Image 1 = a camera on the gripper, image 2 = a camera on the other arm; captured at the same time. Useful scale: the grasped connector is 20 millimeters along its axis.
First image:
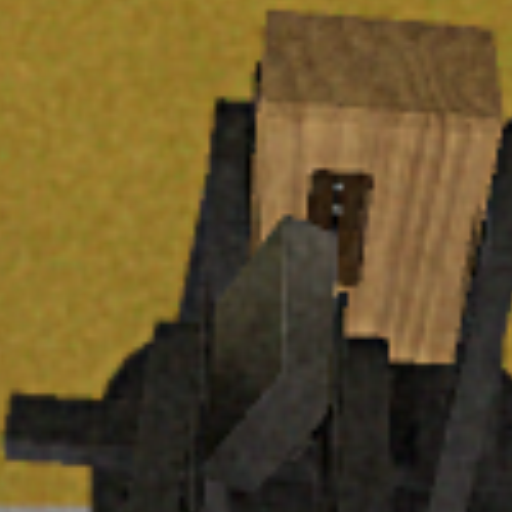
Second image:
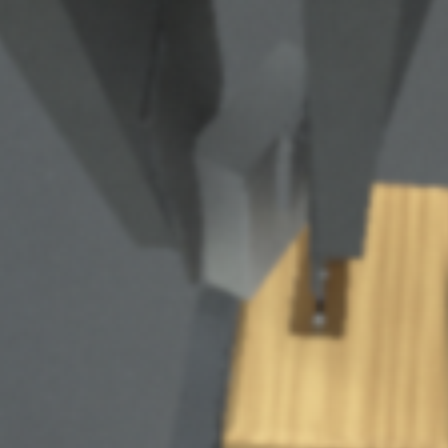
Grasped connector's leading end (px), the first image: (272, 270)
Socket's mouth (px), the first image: (335, 229)
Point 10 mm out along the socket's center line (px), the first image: (334, 302)
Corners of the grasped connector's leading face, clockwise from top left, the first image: (285, 211), (336, 232), (261, 324), (212, 306)
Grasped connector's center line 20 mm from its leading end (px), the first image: (266, 434)
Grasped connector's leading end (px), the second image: (265, 241)
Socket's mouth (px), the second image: (321, 277)
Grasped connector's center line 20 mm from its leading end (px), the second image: (264, 108)
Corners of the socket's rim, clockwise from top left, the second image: (298, 220), (353, 223), (345, 339), (287, 336)
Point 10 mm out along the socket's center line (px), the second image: (323, 220)
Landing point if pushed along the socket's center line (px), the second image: (266, 275)
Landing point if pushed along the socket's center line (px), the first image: (275, 226)
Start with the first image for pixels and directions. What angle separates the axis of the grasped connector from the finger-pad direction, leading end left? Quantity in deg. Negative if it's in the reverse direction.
+2
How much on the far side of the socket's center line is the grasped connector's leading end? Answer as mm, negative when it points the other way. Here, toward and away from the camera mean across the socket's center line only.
-0.1
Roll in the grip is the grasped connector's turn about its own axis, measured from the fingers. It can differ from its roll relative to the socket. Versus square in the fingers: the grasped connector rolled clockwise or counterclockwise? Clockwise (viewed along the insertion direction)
Clockwise
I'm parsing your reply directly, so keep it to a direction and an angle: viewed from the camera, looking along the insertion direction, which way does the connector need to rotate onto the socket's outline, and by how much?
counterclockwise 25°
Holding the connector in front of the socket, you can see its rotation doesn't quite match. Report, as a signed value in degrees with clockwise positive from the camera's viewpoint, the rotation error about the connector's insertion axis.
+25 degrees
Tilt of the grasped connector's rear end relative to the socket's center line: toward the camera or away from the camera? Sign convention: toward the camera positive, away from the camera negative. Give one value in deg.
-1
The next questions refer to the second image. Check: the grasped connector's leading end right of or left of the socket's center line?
Left
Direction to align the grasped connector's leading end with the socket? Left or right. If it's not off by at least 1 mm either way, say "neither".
Right
